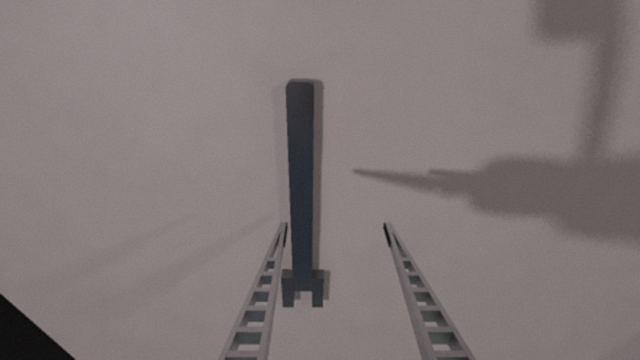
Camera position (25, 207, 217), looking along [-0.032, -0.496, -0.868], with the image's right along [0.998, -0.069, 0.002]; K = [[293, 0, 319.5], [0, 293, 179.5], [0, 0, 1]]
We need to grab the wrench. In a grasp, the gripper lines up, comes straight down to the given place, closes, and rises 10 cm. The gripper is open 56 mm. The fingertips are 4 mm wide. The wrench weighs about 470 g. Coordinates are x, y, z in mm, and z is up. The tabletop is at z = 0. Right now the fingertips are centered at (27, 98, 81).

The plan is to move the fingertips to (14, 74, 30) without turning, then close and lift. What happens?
The fingers miss it, and close on air.
